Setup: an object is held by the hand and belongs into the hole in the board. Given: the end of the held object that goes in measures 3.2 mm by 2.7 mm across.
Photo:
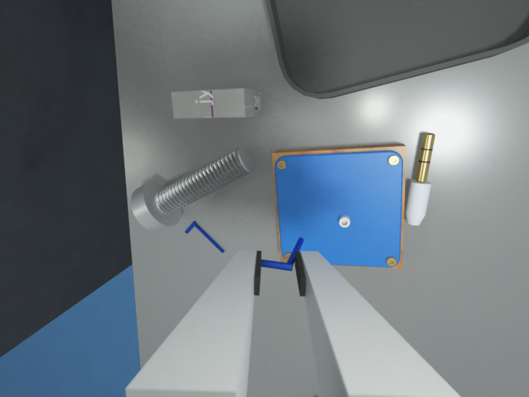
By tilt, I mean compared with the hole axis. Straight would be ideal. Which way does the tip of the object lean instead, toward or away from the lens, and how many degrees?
Away from the lens, 4.1°

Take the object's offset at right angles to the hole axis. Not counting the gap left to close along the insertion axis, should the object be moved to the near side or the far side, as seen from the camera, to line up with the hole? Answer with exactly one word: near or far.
far

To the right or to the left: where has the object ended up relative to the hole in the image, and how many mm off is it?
To the left, 21 mm

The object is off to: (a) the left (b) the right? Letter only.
a

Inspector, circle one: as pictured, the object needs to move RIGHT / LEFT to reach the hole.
Right
